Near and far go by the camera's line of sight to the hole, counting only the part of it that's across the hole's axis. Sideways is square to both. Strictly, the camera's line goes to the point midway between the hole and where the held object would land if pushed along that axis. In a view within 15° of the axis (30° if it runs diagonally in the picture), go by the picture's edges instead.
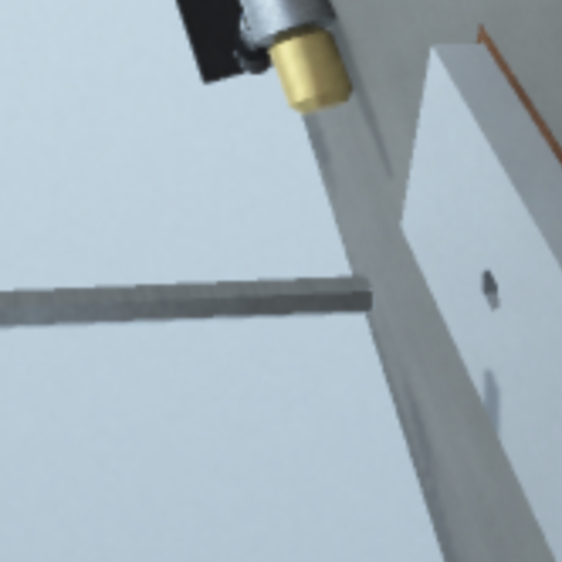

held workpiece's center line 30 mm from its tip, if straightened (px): (45,308)
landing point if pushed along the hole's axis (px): (490,289)

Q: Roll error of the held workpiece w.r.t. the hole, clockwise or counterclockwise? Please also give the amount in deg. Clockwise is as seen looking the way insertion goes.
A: Hard to tell from this view: somewhere between 6° clockwise and 32° counterclockwise. A closer look or another angle would help.
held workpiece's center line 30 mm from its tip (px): (45,308)
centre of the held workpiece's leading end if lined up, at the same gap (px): (368,295)
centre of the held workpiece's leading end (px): (368,294)
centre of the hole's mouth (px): (490,289)
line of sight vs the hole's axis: 68°

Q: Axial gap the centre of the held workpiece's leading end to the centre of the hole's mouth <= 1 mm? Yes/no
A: no
